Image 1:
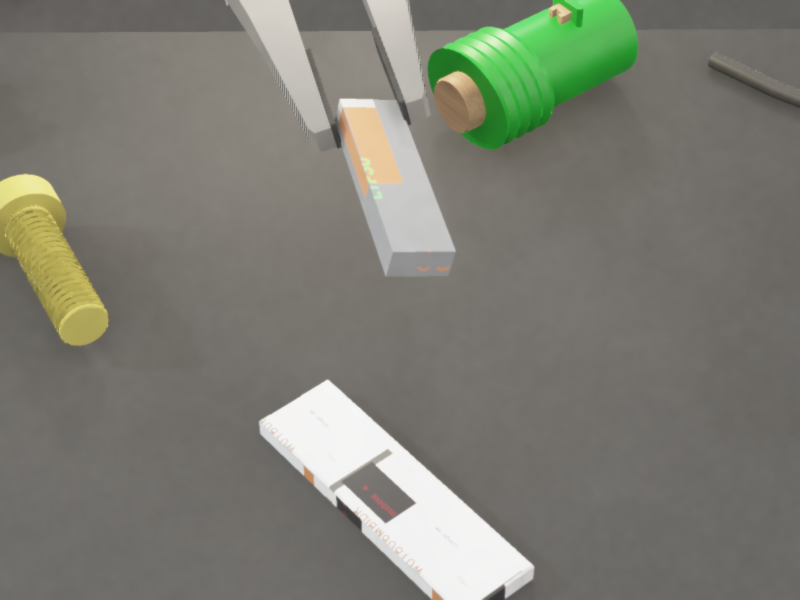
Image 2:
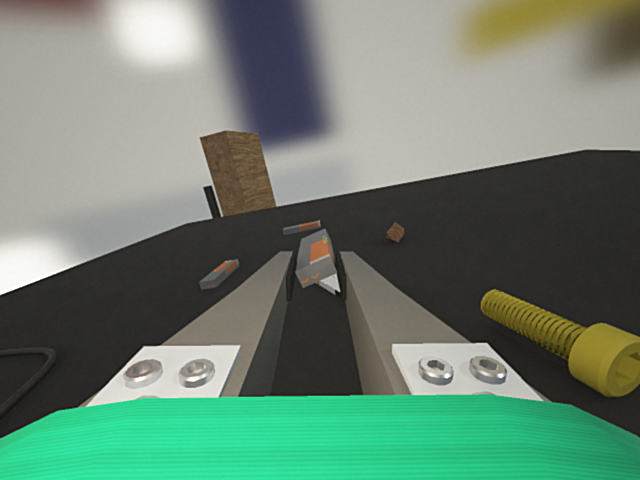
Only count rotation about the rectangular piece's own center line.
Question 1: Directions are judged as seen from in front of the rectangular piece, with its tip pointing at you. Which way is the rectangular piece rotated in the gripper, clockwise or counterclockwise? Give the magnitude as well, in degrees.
clockwise, 25 degrees
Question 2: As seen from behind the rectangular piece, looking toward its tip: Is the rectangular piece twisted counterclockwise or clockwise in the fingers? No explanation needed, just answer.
counterclockwise
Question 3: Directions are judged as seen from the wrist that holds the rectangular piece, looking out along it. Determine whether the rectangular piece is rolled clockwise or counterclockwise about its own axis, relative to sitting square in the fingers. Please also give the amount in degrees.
counterclockwise, 25 degrees
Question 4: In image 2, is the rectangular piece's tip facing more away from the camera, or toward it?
away
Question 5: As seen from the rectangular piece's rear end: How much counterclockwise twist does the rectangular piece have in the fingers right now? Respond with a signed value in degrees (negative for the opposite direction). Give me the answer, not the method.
25
